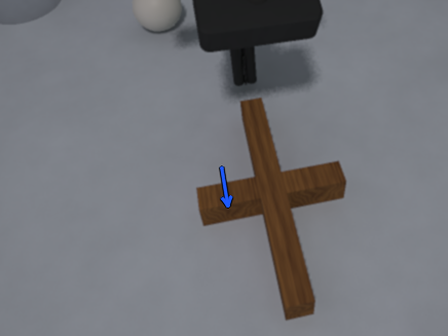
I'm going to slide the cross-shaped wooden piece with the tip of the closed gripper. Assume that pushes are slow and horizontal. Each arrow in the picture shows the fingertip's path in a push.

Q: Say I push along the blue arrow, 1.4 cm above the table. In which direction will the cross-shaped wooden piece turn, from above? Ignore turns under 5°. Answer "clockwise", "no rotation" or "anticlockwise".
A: anticlockwise
